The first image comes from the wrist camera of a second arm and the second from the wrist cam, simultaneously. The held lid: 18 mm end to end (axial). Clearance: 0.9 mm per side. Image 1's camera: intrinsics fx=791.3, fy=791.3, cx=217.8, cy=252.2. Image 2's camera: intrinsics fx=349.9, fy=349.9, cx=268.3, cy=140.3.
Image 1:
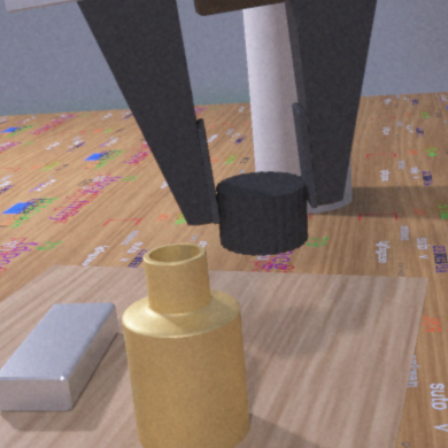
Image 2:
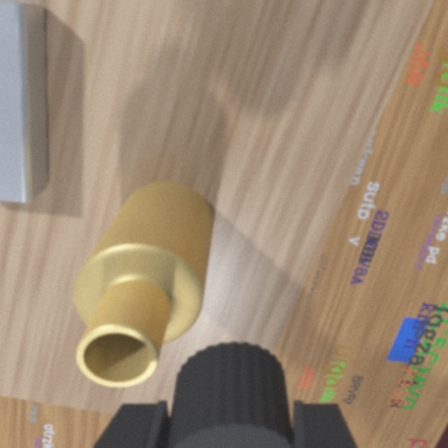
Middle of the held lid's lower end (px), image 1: (263, 239)
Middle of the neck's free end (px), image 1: (174, 253)
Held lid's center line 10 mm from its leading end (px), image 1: (262, 208)
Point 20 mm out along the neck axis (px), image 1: (168, 192)
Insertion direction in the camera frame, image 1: [0.09, 0.94, 0.33]
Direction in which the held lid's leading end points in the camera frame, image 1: [0.07, 0.93, 0.37]
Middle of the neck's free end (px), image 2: (117, 358)
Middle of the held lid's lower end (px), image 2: (231, 381)
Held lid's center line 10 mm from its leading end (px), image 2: (230, 425)
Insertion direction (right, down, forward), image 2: [-0.08, -0.31, 0.95]
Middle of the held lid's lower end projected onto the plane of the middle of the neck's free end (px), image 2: (231, 367)
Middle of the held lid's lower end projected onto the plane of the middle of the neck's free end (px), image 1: (264, 250)
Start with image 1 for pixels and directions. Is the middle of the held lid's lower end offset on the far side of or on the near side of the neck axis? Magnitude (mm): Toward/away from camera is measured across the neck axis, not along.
6 mm to the near side
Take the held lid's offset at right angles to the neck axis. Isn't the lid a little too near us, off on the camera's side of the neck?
Yes
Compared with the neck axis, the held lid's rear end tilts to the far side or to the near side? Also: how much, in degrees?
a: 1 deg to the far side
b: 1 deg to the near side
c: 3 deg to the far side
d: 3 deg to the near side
d
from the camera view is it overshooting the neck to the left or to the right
to the right
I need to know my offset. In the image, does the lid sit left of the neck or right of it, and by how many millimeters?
Right of it, 28 mm
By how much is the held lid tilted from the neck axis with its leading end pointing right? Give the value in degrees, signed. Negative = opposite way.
-1
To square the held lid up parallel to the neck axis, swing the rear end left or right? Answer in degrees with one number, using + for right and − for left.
-1
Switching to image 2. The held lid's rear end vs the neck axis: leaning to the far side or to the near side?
Far side
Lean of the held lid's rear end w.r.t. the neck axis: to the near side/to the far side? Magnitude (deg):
2 deg to the far side
